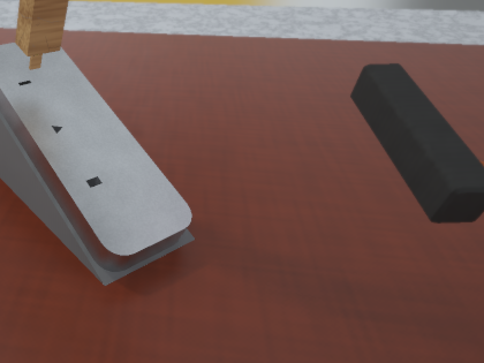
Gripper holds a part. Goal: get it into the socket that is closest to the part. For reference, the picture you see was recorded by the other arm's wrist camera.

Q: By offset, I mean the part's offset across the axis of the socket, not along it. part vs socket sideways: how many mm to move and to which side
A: 3 mm, left
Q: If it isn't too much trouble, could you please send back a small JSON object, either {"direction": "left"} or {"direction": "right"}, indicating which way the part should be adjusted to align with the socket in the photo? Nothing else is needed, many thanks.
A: {"direction": "left"}
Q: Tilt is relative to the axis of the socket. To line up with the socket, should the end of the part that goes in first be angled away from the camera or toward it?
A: away
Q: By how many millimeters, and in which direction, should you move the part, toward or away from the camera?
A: 3 mm away from the camera
